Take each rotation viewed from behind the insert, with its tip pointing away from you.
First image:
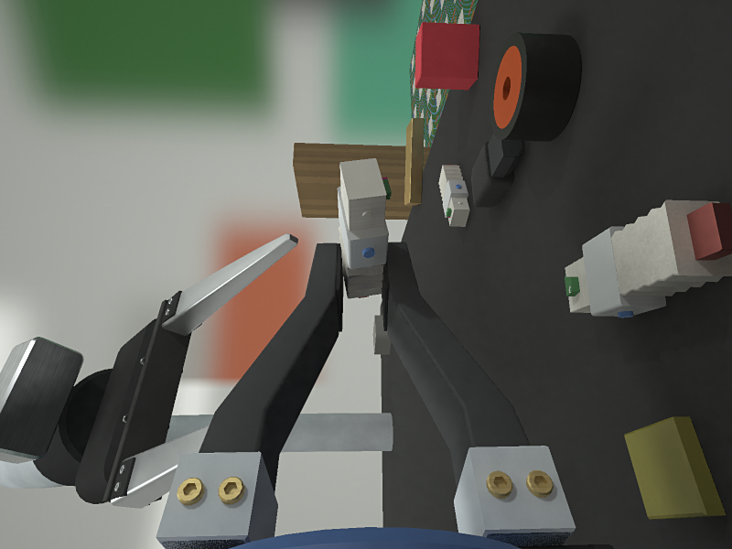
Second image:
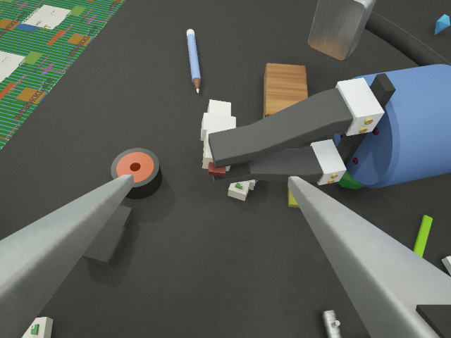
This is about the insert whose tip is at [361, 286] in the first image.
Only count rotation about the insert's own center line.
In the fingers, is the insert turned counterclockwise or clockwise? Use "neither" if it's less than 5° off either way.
counterclockwise

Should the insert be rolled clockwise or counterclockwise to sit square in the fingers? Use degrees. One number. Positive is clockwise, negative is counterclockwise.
9

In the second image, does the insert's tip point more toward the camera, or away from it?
toward
